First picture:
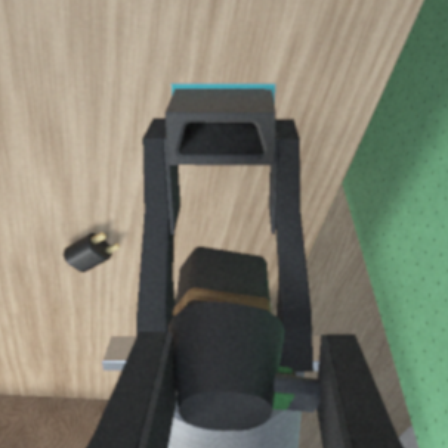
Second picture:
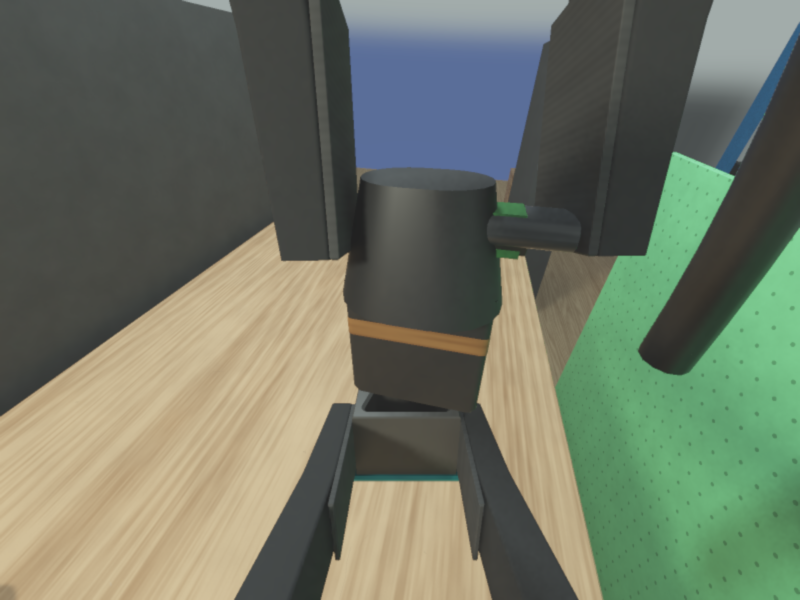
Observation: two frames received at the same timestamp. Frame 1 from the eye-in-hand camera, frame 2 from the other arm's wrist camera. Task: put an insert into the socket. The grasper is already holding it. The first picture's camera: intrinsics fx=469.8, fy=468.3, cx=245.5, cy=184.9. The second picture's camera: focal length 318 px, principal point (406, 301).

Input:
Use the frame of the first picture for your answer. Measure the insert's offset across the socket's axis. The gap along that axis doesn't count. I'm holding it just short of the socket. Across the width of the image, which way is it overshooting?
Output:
To the right.

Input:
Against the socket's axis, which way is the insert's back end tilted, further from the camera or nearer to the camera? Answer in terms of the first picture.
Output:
further

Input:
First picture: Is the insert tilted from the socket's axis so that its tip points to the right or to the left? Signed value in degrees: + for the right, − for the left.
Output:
-2

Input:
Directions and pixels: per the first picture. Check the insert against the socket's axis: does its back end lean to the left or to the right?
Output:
right

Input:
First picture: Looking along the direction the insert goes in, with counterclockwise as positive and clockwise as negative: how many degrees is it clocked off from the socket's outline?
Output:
-14°

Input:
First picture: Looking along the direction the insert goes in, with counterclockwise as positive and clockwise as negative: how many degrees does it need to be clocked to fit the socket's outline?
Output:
14°

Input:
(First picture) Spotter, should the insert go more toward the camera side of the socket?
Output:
Yes

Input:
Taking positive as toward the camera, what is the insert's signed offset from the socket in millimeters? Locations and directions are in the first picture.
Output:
-29.0 mm
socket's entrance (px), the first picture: (221, 140)
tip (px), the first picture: (227, 262)
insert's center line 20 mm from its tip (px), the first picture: (226, 315)
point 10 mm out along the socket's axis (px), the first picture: (219, 152)
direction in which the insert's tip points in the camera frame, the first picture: [-0.02, -0.61, 0.80]
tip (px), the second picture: (417, 384)
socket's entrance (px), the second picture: (406, 398)
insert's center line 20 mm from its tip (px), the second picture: (420, 315)
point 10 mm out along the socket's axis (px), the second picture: (406, 375)
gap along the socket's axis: 28.8 mm
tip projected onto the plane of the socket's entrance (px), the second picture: (415, 469)
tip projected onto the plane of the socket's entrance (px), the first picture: (229, 213)
